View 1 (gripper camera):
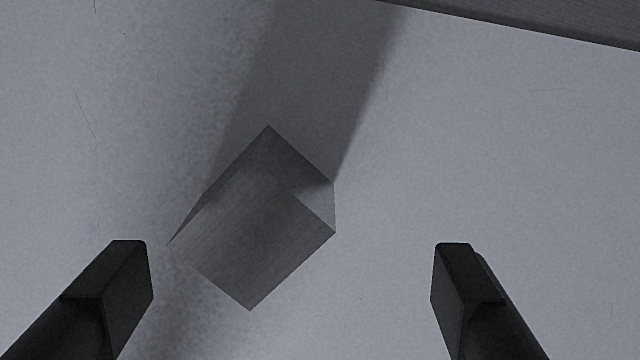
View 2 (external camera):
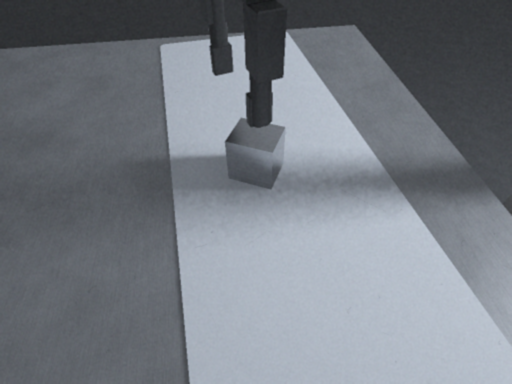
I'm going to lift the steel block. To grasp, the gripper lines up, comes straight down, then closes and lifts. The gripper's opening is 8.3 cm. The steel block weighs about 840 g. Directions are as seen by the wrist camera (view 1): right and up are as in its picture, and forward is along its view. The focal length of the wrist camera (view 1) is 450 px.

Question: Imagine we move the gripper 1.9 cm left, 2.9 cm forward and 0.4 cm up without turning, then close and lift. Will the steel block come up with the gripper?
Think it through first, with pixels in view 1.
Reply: Open fingertips: [127, 243] and [358, 245]
Their height above the table: 6.0 cm
Way in: clear.
Between the pads: nothing. They close 0.8 cm short of it.
Answer: No.

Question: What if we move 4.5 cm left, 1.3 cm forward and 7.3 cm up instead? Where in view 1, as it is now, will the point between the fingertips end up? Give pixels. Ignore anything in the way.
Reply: [153, 39]

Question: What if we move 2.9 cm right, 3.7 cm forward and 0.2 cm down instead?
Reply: [374, 257]

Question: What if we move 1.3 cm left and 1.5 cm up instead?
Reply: [247, 221]

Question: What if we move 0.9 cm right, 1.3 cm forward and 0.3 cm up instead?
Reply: [320, 254]

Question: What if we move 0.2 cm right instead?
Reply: [296, 271]

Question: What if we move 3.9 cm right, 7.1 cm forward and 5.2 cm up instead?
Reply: [387, 126]

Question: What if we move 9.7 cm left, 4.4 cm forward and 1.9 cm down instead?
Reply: [51, 298]

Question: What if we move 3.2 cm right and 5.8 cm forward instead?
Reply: [375, 244]
